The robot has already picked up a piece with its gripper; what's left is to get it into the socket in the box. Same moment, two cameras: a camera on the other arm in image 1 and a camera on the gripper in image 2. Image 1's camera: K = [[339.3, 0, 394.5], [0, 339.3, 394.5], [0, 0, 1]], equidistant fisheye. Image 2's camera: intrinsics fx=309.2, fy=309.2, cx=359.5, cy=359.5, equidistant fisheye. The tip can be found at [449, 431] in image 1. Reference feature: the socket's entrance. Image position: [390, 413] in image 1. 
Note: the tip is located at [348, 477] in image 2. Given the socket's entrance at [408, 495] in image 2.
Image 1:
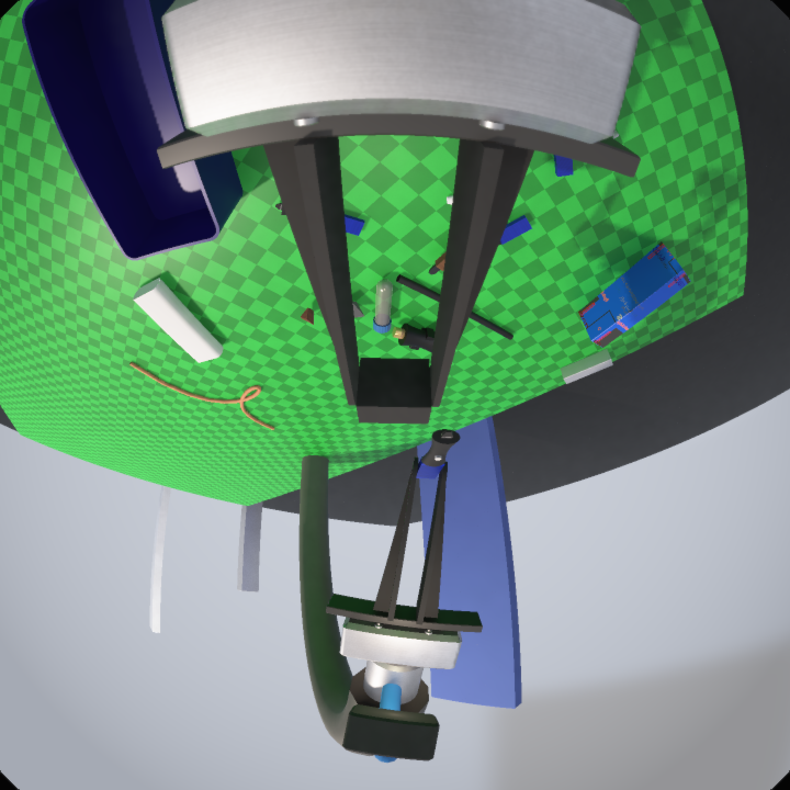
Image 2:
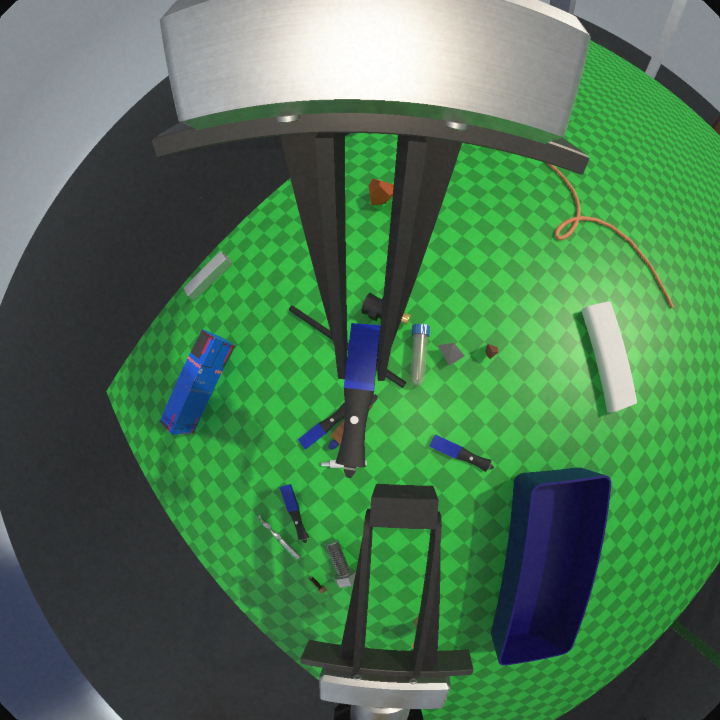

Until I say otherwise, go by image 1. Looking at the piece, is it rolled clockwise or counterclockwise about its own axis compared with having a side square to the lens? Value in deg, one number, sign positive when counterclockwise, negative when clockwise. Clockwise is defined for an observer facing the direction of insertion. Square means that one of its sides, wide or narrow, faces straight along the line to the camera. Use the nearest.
-28

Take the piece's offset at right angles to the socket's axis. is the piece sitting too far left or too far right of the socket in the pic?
too far right

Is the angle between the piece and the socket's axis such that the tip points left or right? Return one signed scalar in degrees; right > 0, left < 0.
4

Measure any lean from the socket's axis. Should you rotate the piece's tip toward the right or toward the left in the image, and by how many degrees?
Toward the left, 4°
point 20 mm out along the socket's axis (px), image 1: [390, 431]
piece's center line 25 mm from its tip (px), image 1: [439, 449]
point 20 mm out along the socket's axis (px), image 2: [410, 456]
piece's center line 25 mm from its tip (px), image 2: [354, 427]
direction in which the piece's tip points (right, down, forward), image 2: [-0.11, 0.98, -0.15]
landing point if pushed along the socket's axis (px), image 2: [348, 494]
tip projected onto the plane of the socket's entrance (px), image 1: [451, 423]
